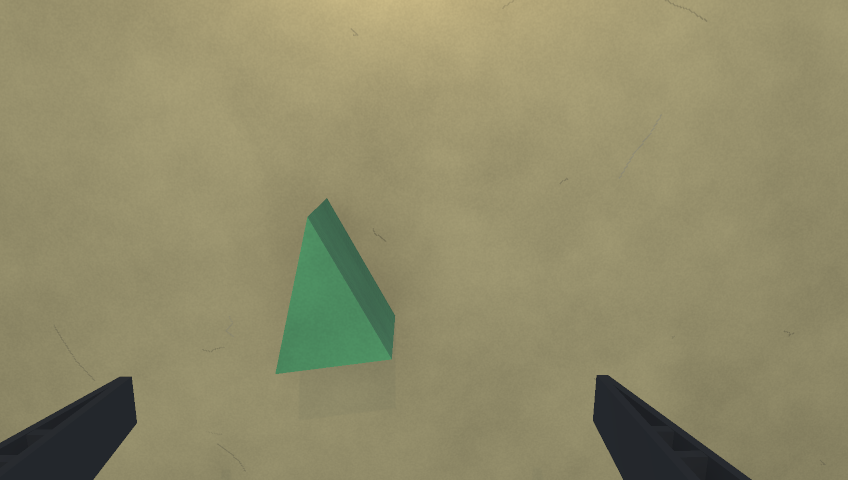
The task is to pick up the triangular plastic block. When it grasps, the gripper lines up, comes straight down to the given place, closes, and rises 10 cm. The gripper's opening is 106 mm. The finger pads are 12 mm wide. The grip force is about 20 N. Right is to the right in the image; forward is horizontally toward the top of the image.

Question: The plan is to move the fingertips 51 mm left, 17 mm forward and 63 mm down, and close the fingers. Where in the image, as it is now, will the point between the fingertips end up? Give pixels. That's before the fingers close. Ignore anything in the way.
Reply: (226, 258)

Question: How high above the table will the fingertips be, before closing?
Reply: 10 mm

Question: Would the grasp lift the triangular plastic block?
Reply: Yes

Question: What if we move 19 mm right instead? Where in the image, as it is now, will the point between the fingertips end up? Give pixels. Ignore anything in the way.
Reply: (448, 398)

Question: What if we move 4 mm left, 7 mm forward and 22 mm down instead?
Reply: (356, 332)
